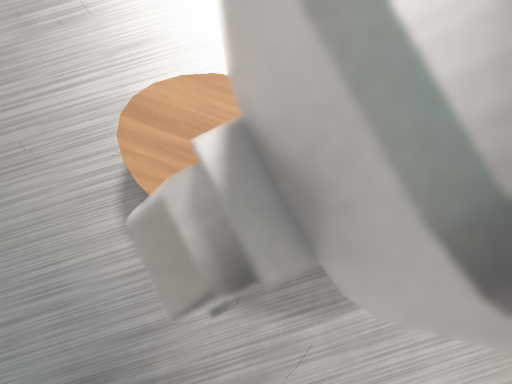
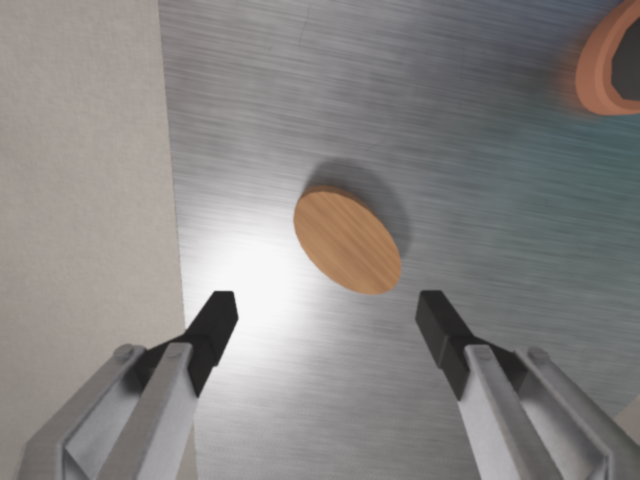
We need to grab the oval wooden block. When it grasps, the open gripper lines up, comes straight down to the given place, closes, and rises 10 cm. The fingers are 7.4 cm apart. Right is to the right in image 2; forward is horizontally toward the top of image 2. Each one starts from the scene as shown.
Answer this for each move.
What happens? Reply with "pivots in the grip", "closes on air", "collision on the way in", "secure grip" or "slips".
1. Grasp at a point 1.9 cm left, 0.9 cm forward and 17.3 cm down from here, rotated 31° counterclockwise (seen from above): slips
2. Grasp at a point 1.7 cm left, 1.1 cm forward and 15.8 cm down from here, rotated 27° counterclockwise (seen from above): slips
